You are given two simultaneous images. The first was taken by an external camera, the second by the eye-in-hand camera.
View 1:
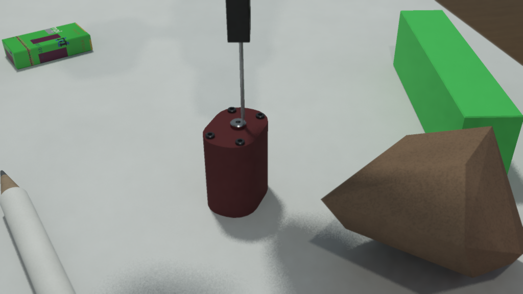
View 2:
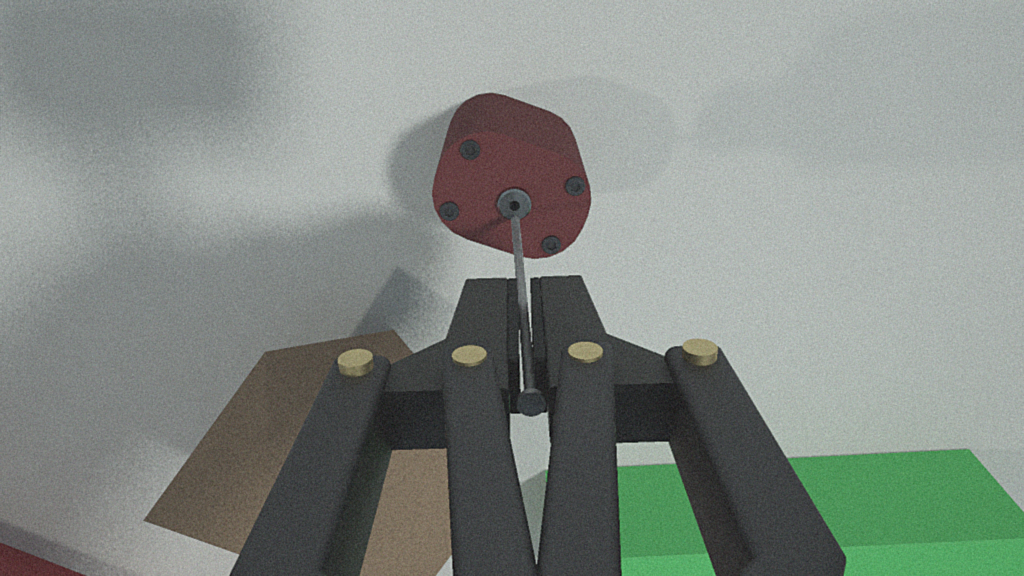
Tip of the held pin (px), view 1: [243, 121]
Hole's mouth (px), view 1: [238, 121]
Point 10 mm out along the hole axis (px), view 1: [237, 103]
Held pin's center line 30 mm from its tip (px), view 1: [241, 62]
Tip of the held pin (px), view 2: [514, 216]
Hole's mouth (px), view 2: [514, 205]
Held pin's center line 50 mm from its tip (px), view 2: [524, 320]
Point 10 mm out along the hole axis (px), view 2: [514, 221]
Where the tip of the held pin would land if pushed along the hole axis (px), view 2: [514, 215]
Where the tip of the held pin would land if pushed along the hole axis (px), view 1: [243, 121]
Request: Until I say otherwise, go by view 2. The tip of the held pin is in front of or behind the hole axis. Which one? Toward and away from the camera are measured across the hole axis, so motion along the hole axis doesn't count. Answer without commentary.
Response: Behind
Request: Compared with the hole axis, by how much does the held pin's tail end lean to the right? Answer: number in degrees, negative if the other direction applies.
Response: 1.2
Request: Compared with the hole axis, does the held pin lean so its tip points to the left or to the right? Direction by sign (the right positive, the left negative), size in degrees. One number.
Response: -1.2
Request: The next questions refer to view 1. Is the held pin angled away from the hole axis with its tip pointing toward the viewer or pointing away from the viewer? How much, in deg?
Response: Toward, 1.2°
